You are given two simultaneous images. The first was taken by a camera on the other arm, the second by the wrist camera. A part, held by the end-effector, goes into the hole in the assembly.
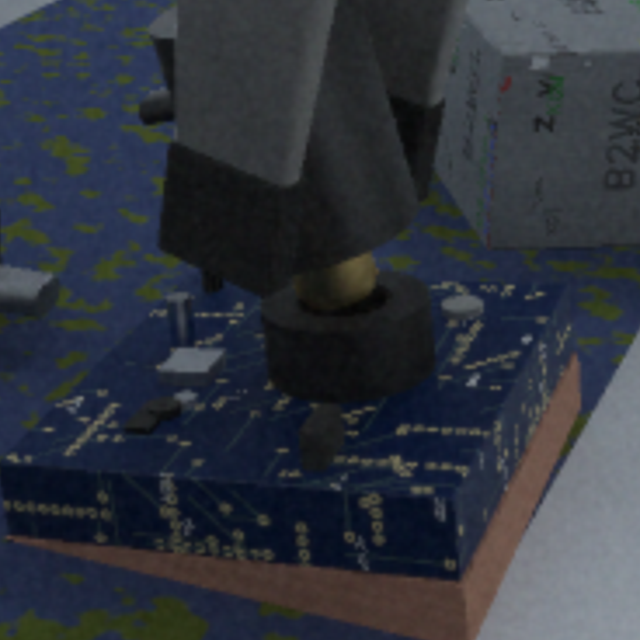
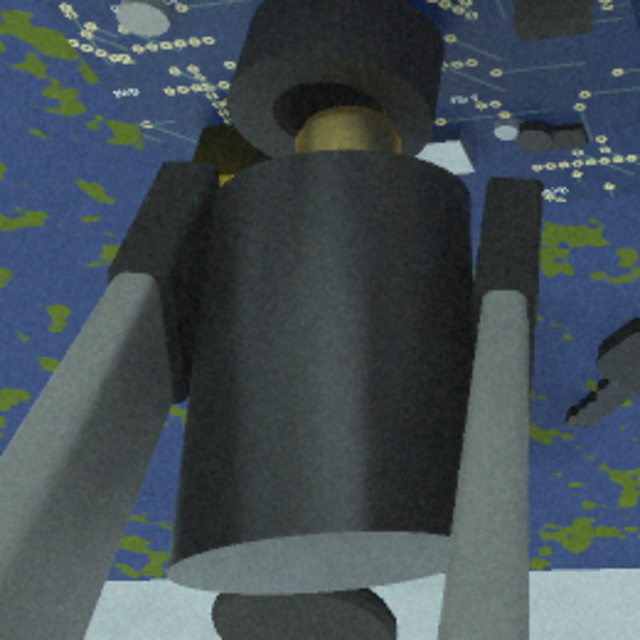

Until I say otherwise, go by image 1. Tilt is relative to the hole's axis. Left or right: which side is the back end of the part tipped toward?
Left
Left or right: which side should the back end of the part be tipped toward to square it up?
Right
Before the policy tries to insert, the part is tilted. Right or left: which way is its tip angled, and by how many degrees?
Right, 10 degrees
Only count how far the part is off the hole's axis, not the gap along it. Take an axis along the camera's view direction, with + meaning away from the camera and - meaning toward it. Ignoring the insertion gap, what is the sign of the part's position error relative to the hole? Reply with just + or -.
-
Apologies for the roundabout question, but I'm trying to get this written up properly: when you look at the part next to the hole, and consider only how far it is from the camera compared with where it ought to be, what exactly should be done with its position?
Move it farther from the camera
